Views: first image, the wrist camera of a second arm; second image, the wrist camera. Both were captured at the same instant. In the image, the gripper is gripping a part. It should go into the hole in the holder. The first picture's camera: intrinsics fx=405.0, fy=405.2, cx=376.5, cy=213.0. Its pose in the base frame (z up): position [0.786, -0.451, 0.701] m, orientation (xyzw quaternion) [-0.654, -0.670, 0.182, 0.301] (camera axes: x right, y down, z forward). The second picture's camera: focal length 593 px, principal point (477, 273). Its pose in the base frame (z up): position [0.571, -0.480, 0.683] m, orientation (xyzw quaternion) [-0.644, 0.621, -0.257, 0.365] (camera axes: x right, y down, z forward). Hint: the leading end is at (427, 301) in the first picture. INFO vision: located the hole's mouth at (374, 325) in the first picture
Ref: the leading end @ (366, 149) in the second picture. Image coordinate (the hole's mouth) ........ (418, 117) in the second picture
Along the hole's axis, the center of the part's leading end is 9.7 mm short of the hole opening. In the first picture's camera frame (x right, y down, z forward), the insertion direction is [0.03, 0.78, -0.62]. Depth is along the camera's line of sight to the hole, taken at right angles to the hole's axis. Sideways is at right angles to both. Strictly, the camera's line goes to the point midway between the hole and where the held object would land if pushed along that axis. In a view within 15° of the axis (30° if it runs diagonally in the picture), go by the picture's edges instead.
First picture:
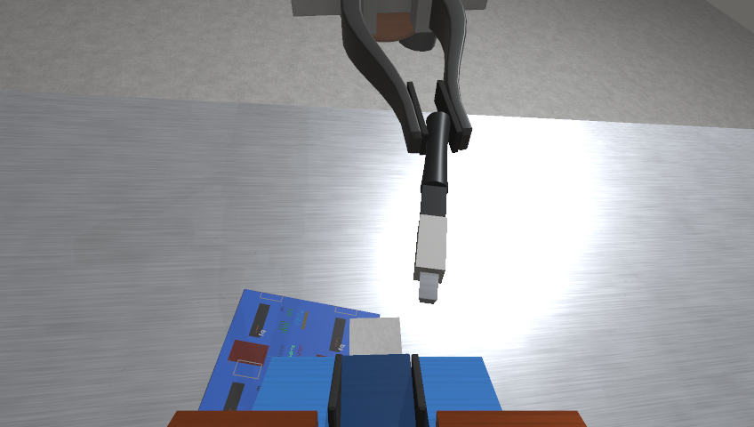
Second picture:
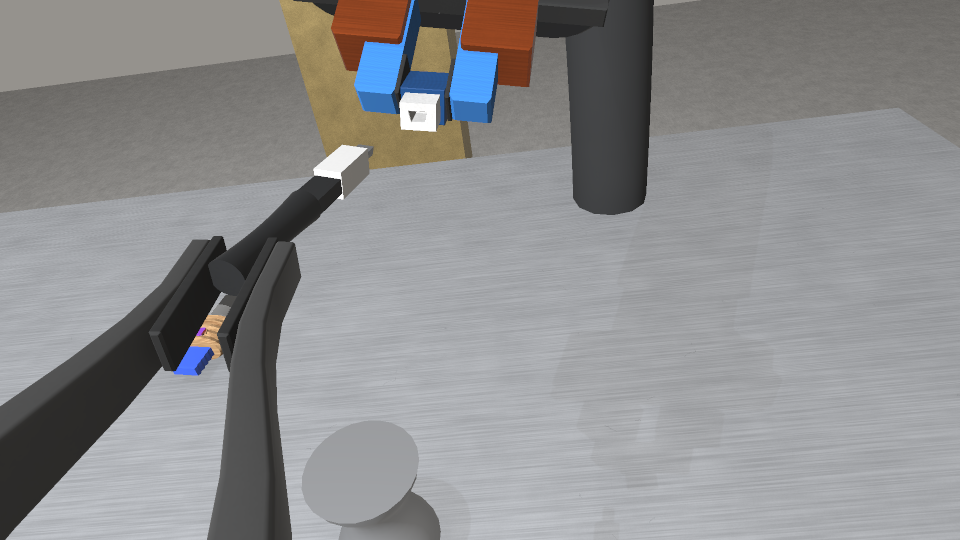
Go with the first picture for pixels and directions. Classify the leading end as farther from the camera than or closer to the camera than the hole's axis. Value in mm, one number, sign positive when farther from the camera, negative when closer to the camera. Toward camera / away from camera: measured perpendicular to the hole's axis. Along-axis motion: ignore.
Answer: 9.0
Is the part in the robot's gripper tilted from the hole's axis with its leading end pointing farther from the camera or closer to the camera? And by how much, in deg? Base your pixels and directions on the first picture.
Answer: 1 degree farther
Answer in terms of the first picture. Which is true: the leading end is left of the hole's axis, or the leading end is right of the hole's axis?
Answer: Right
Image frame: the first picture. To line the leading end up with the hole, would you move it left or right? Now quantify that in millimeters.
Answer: 13.7 mm left
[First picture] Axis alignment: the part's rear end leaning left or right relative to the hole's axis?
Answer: Right
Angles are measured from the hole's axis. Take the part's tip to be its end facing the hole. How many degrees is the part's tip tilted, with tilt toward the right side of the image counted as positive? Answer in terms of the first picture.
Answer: -10°
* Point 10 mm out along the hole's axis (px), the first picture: (373, 287)
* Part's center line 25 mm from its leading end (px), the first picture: (431, 225)
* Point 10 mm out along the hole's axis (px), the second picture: (412, 129)
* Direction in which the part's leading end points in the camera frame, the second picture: [0.26, -0.54, 0.80]
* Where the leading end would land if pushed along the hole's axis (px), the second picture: (374, 136)
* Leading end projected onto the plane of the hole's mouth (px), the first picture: (431, 336)
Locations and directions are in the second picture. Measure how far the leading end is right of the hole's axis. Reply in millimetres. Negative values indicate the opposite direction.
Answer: -9.1
